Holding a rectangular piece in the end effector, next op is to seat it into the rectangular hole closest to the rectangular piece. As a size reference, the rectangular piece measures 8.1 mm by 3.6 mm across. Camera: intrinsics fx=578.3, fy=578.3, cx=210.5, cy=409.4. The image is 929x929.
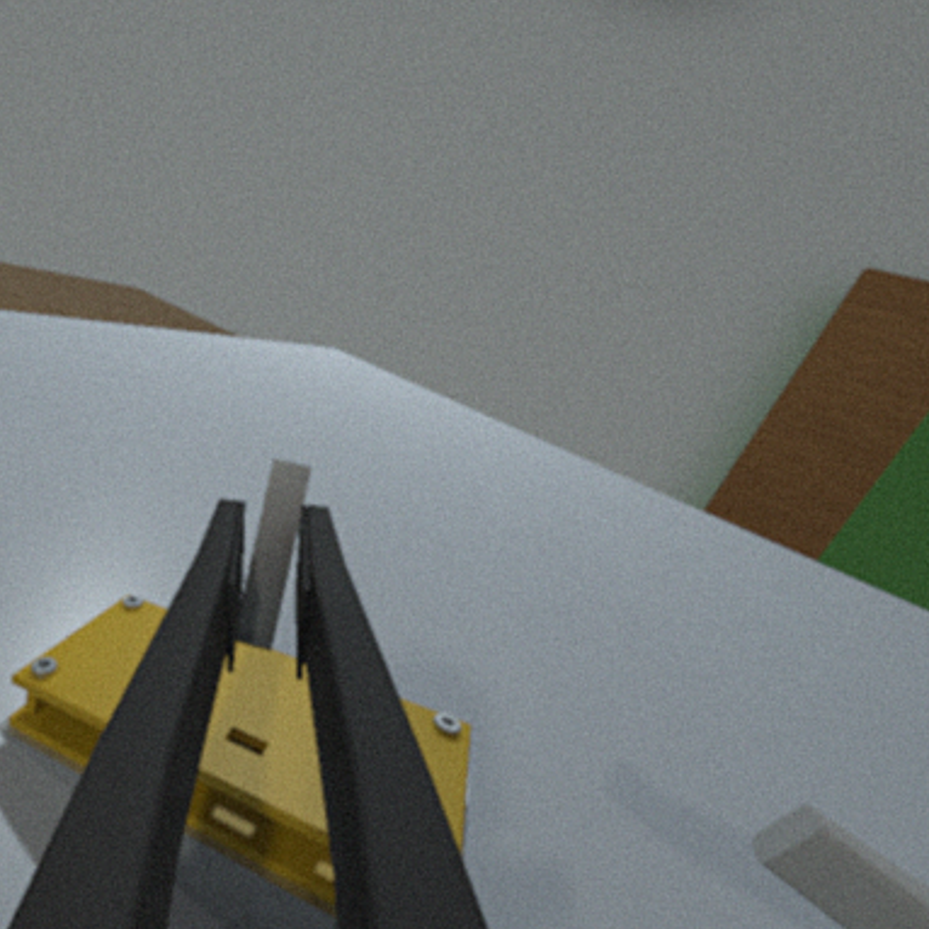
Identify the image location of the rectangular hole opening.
[246, 741]

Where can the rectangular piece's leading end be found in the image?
[251, 644]

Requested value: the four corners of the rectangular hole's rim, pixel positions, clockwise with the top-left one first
[232, 726], [269, 743], [261, 756], [223, 738]

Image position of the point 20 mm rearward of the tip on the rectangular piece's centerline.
[273, 549]

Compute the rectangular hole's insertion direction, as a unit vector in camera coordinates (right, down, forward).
[-0.11, 0.98, 0.19]

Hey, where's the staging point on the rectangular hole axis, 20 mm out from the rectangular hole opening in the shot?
[257, 661]

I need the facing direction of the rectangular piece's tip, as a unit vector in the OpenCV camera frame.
[-0.23, 0.97, -0.07]

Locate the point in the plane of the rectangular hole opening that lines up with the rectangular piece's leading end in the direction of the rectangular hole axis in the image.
[236, 754]

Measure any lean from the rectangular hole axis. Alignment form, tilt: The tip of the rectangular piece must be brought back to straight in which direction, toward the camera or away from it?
The tip must be brought back 15.8° away from the camera.

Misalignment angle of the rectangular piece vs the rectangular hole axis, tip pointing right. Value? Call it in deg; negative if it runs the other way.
-4.7

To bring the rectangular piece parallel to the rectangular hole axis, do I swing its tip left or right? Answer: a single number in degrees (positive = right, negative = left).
4.7

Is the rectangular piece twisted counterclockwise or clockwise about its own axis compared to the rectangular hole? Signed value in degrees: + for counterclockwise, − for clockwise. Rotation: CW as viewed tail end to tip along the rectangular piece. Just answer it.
20.3

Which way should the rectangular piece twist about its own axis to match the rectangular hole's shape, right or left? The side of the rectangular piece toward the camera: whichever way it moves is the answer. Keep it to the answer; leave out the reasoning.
Left

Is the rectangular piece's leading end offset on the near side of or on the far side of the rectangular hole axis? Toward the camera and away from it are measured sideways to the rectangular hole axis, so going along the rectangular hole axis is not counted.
Near side
